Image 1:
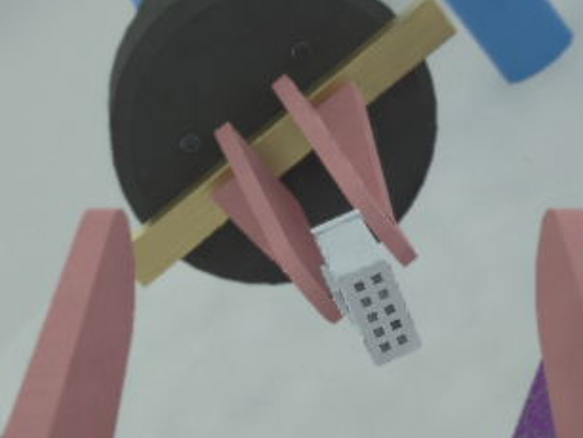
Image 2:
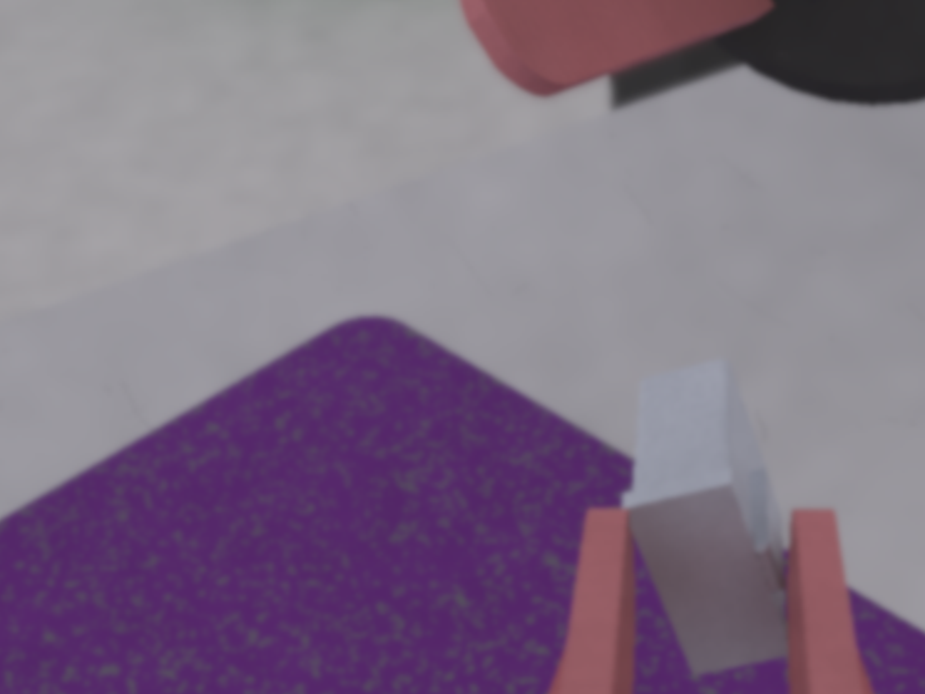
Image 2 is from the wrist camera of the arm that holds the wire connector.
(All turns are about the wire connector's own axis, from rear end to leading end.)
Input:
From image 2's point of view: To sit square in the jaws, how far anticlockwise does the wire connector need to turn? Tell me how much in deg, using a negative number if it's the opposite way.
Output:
-17
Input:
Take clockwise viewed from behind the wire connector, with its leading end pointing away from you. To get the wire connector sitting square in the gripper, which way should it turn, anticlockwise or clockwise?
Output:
Clockwise
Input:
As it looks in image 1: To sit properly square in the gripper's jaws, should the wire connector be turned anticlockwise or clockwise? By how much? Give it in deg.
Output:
17° anticlockwise
